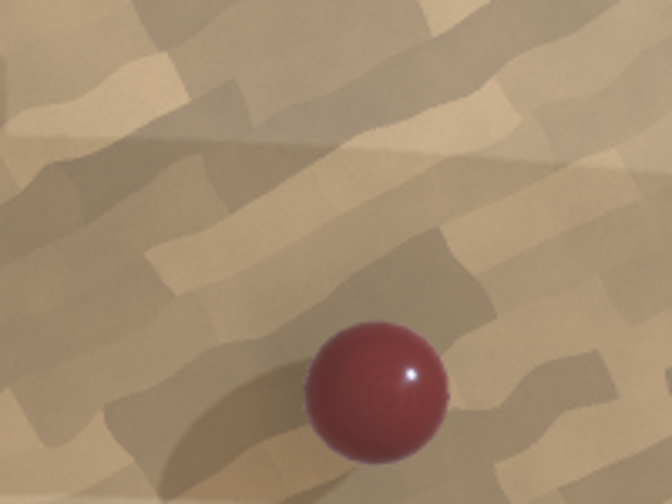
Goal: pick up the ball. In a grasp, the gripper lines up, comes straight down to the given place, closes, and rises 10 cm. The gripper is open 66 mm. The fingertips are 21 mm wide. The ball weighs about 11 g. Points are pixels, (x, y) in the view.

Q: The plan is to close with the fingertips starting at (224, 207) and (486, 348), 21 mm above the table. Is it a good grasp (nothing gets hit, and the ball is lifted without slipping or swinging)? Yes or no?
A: No
